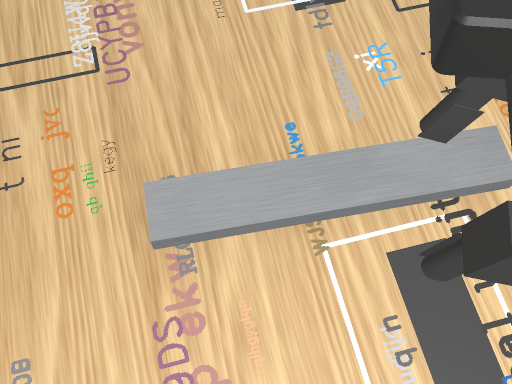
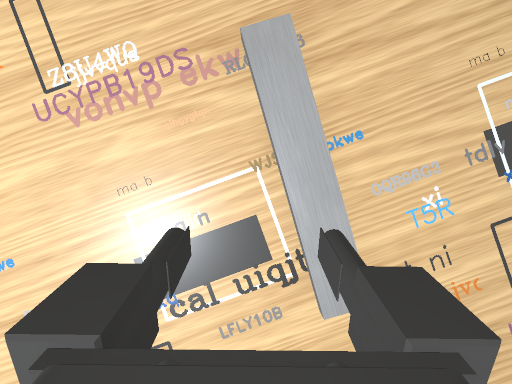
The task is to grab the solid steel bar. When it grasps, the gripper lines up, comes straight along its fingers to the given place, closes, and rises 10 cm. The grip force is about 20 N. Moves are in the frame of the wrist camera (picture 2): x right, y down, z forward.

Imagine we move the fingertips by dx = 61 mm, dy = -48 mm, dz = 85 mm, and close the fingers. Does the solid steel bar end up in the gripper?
No.

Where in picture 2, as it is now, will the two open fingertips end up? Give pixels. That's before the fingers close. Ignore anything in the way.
[289, 164] and [366, 165]

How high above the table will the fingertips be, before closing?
7 mm
